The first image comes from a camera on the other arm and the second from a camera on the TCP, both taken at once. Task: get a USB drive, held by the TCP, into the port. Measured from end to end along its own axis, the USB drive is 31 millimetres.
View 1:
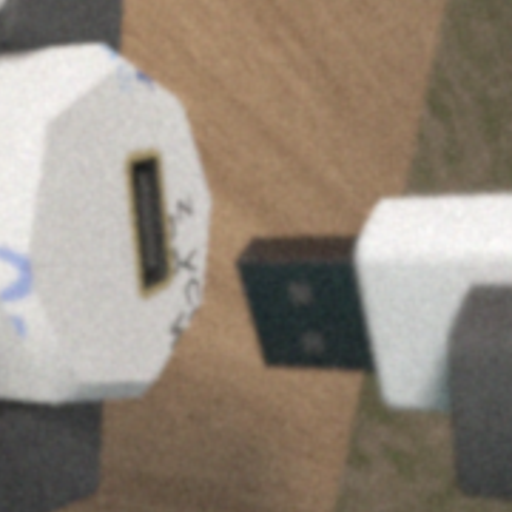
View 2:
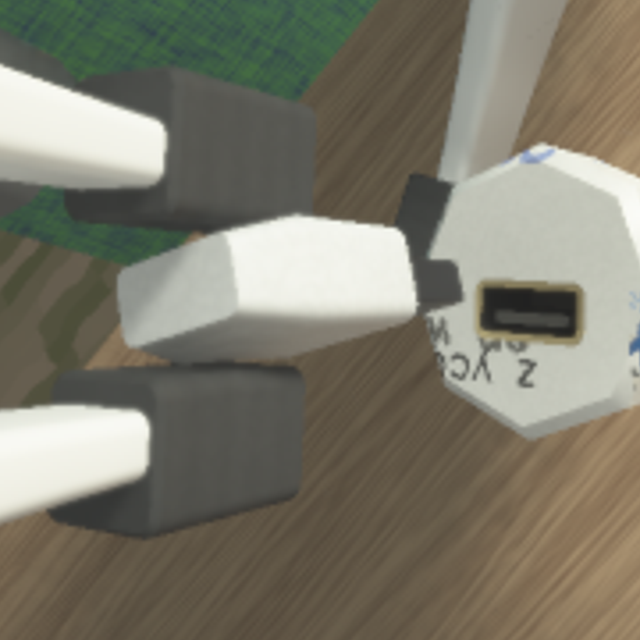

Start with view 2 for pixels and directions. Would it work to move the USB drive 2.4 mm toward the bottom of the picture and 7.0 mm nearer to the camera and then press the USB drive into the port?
No. Tilt the USB drive's tail end 2° further from the camera, pivoting on its tip. Twist it 17° clockwise, as seen from its tail end. Then make that move, and push it straight in.
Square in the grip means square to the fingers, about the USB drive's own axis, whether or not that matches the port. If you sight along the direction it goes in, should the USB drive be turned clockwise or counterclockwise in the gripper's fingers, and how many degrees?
Clockwise, 15 degrees
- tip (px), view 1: (257, 302)
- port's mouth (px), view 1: (150, 222)
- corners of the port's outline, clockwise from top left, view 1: (128, 161), (157, 155), (170, 278), (142, 293)
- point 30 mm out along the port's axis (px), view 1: (458, 223)
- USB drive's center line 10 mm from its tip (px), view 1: (360, 304)
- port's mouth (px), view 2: (527, 311)
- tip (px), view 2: (415, 295)
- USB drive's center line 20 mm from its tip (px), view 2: (279, 293)
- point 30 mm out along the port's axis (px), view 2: (348, 324)
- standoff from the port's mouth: 11.6 mm
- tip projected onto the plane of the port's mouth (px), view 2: (475, 293)
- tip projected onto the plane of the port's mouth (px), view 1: (148, 298)
